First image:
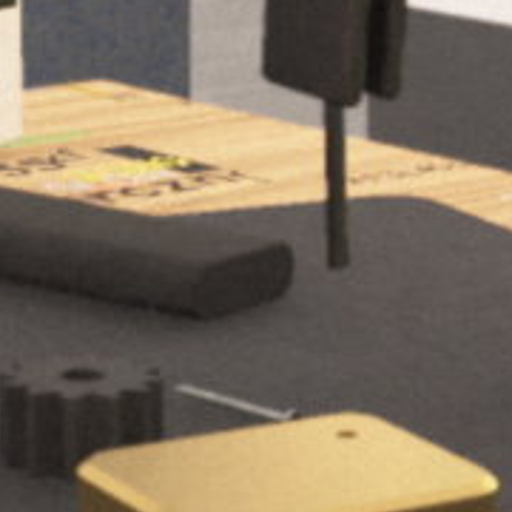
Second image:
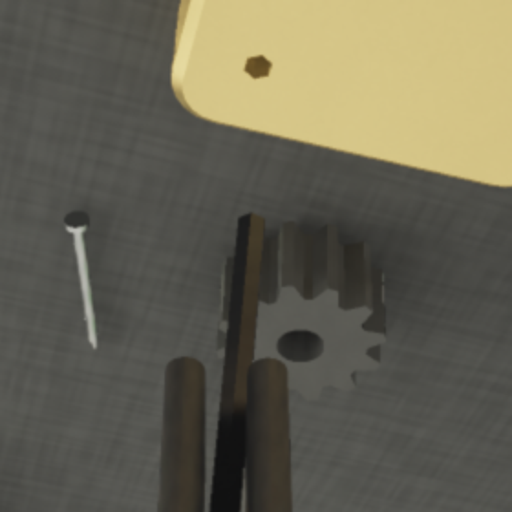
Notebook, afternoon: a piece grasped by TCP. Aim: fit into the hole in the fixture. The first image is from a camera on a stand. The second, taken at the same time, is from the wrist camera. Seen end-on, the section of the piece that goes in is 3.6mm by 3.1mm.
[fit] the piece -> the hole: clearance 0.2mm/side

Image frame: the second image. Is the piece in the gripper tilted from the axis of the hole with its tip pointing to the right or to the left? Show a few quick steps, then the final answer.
Tip at [251, 221]
30 mm back along its center line: [232, 433]
If it were straight, that would be at [243, 417]
The difference has a component of 10.6 px to the left
At about 9.5 px/mm, that's 10.6 / 9.5 = 1.1 mm
Its tail end leans asin(1.1 / 30) = 2° that way, so its tip points to the right
Answer: right
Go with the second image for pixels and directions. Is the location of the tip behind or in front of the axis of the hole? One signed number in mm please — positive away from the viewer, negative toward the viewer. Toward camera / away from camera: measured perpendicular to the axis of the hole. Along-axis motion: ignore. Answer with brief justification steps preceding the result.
The second image: tip at [251, 221], hole at [258, 67]
The first image: tip at [338, 268], hole at [347, 434]
Let g be the gap along the axis, d the offset away from the second image's camera, and s the offset to the right in the second image
s ≈ 0.0 mm
In the second image it looks 17.6 mm out along the axis: 0.59 g + 0.81 d = 17.6
In the first image it looks 25.6 mm out along the axis: 0.95 g + 0.21 d - 0.22 s = 25.6
Solving: g = 26.4 mm, d = 2.5 mm
Answer: 2.5
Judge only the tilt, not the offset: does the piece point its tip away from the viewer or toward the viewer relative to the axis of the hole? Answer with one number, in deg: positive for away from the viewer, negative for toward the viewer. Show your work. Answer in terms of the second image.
If it were straight, the piece would be seen about 42° from end-on
It's seen about 48° from end-on
Its tail end leans 48 - 42 = 6° away from the viewer, so its tip points toward the viewer
Answer: -6
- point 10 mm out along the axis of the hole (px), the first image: [348, 373]
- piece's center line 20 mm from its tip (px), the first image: [335, 137]
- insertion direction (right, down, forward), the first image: [-0.05, 0.94, 0.34]
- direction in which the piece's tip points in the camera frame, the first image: [0.00, 0.97, 0.26]
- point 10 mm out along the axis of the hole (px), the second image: [256, 116]
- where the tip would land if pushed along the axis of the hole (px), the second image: [257, 84]
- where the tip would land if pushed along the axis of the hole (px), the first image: [334, 430]
